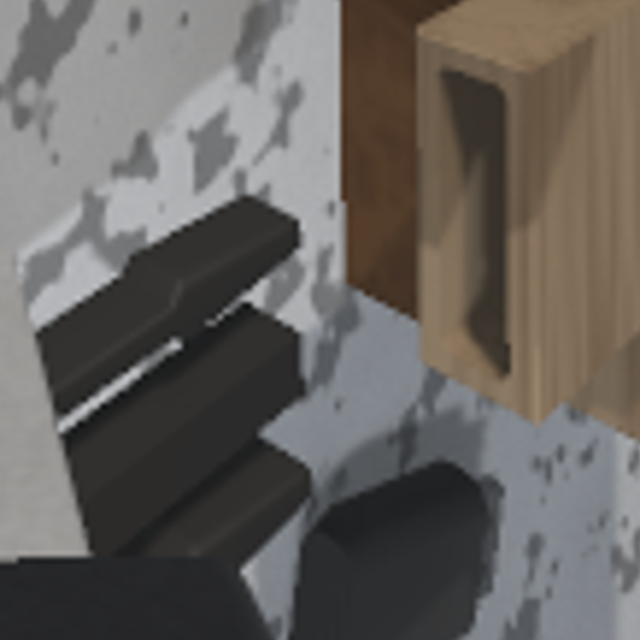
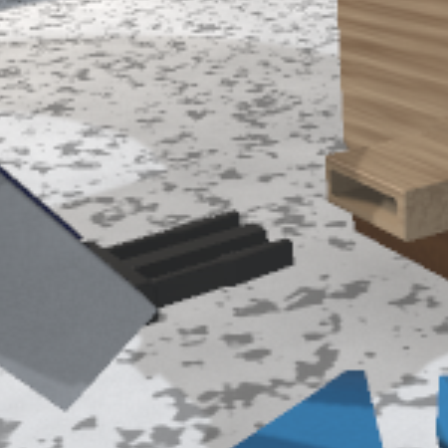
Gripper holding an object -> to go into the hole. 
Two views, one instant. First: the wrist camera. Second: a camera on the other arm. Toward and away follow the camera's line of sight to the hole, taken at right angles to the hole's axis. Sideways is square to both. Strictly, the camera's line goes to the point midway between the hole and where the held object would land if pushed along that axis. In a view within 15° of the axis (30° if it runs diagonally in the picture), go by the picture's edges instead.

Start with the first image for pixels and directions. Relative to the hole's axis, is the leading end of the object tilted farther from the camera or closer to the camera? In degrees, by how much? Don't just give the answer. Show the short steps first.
Leading end at (278, 343)
20 mm back along its center line: (105, 477)
If it were straight, that would be at (108, 465)
The difference has a component of 8.0 px farther from the camera
At about 8.53 px/mm, that's 8.0 / 8.53 = 0.9 mm
Its tail end leans asin(0.9 / 20) = 3° that way, so its leading end points closer to the camera
Answer: closer, 3°

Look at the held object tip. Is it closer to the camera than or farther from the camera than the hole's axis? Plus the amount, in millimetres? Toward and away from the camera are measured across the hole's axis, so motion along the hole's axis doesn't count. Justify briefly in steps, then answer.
The first image: leading end at (278, 343), hole at (473, 223)
The second image: leading end at (262, 237), hole at (362, 197)
Let g be the gap along the axis, d the offset away from the first image's camera, and s the offset downward in the first image
s ≈ -1.2 mm
In the first image it looks 17.9 mm out along the axis: 0.64 g + 0.77 d = 17.9
In the second image it looks 21.6 mm out along the axis: 0.87 g - 0.22 d - 0.45 s = 21.6
Solving: g = 24.9 mm, d = 2.6 mm
Answer: farther, 2.6 mm
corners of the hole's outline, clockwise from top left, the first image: (437, 63), (507, 88), (509, 387), (440, 350)
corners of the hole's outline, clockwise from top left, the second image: (329, 168), (397, 199), (398, 228), (331, 195)
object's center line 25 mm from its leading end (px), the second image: (150, 271)
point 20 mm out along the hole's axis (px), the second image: (280, 217)
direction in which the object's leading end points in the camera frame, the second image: [0.81, -0.27, 0.52]
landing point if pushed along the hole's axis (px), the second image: (366, 210)
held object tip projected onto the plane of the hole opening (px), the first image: (444, 223)

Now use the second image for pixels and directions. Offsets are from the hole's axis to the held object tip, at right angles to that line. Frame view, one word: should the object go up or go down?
up

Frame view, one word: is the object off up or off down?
down
